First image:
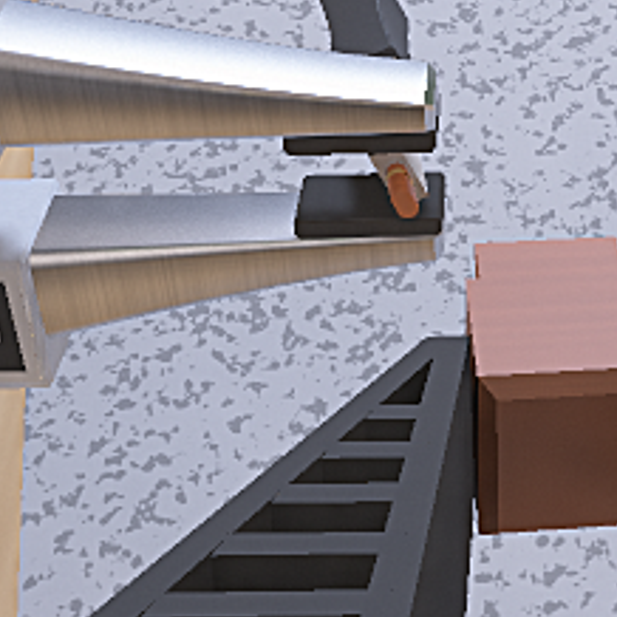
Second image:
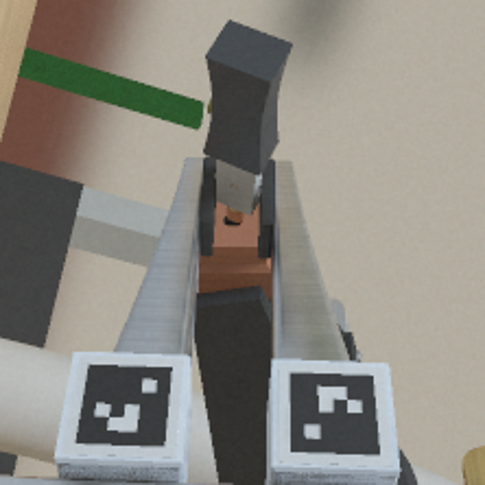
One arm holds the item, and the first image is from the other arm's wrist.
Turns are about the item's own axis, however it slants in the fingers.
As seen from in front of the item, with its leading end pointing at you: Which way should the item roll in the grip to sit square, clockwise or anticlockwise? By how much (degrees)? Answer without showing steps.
clockwise, 23.1°

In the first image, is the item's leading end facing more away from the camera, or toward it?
toward
